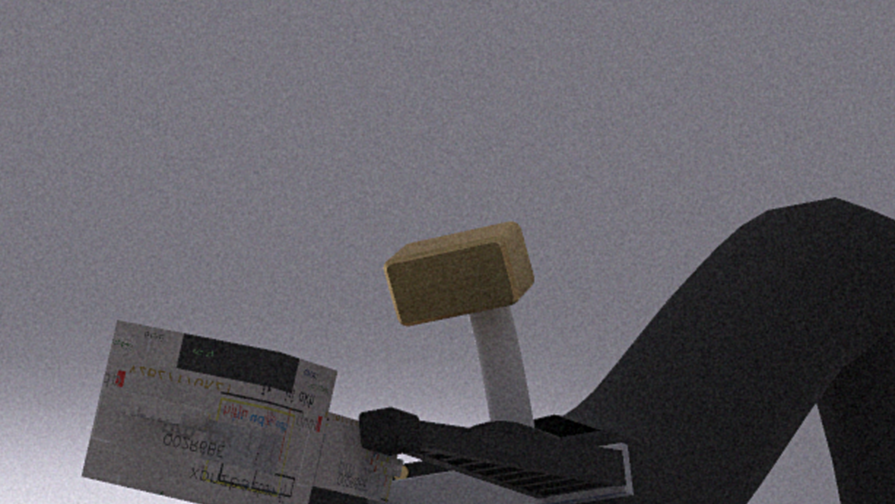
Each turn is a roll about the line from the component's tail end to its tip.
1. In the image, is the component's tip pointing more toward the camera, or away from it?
toward

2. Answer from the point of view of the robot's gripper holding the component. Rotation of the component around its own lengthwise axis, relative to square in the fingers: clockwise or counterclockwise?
counterclockwise
